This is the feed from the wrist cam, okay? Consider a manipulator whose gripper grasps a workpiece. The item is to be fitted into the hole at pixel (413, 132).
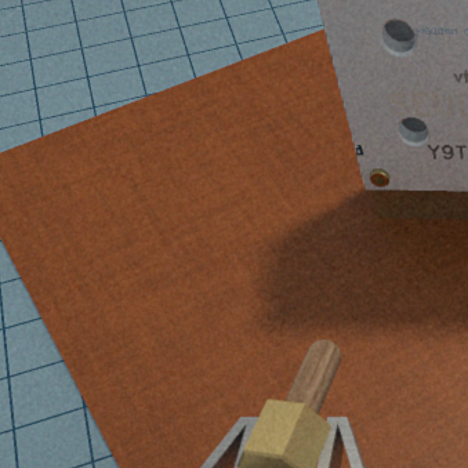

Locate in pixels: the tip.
[329, 344]
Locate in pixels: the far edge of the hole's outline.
[411, 143]
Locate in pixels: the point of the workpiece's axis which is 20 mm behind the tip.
[295, 421]
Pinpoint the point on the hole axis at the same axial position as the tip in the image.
[385, 378]
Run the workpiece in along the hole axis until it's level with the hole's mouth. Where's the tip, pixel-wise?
[371, 88]
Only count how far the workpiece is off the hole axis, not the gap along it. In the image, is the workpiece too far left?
Yes
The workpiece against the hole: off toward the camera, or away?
toward the camera
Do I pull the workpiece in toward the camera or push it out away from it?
Push it out away from the camera, 9.9 mm.
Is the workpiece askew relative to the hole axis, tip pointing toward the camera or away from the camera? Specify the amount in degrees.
4 degrees away
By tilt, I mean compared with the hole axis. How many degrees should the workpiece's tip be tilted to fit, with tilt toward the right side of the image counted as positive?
-11°
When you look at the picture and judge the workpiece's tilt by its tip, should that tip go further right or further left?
The tip should go further left.
